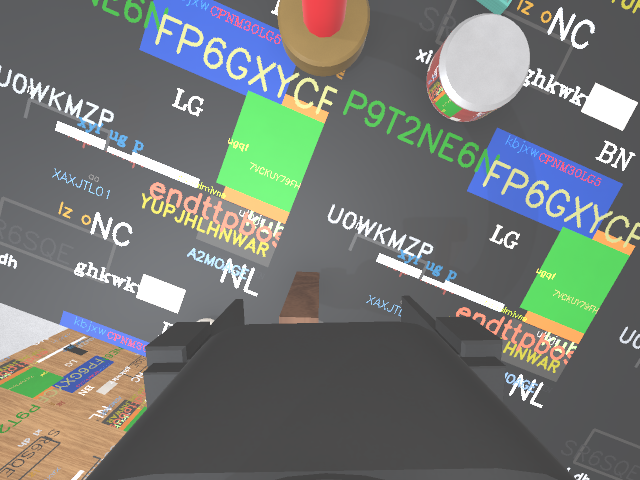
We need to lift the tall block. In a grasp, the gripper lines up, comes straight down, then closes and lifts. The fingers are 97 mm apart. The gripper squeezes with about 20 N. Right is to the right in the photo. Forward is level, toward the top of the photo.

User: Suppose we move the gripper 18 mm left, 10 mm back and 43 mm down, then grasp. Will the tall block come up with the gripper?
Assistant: Yes.
